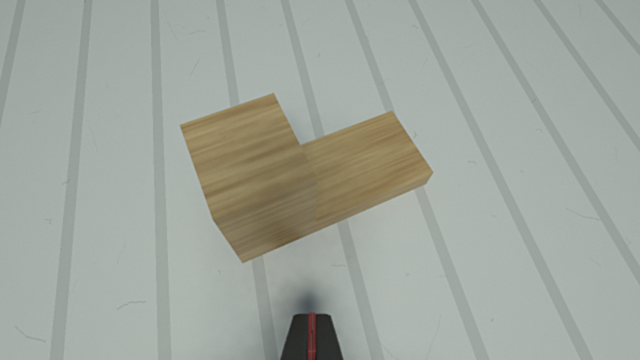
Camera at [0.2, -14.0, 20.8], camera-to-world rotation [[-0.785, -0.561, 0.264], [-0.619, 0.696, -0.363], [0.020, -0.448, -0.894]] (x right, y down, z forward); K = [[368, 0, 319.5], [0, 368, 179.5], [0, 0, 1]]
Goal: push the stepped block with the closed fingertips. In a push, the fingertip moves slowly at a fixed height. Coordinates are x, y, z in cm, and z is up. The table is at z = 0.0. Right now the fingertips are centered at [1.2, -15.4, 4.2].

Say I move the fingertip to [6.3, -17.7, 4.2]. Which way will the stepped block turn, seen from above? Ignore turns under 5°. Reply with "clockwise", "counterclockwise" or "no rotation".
clockwise

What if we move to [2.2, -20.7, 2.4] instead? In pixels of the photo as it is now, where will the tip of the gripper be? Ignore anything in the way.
[361, 226]

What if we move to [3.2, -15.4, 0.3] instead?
[283, 303]

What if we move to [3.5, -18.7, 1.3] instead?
[318, 247]

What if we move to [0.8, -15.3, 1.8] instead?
[319, 332]
